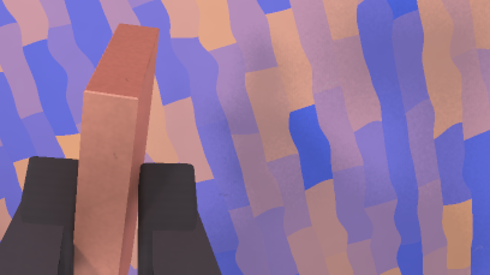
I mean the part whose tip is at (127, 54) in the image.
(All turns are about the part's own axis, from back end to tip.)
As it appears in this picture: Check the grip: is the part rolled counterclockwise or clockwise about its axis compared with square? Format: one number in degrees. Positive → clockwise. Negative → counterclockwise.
8
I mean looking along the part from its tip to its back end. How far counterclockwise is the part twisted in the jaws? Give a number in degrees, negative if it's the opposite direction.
-8
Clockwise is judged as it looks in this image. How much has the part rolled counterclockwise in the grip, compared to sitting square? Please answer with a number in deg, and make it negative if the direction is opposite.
-8
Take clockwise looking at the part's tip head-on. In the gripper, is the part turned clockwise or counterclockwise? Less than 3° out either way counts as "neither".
clockwise
